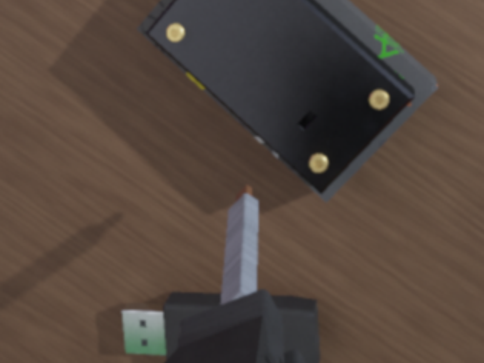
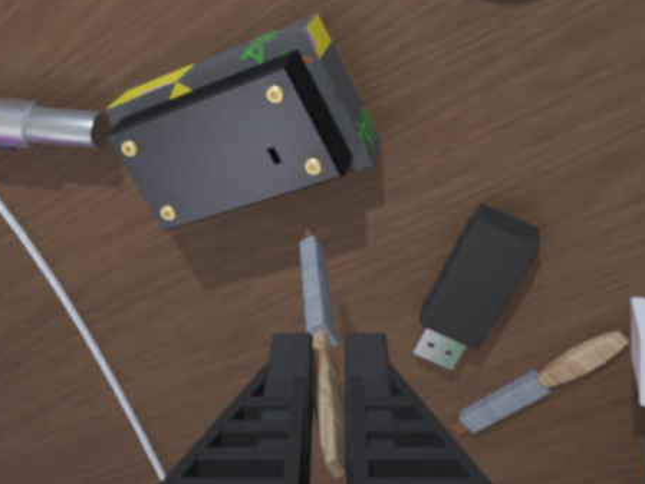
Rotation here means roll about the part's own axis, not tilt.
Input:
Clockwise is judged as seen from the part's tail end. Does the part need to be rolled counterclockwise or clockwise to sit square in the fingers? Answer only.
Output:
clockwise
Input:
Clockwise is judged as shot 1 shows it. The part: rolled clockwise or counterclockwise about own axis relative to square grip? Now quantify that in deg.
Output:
26.7° counterclockwise
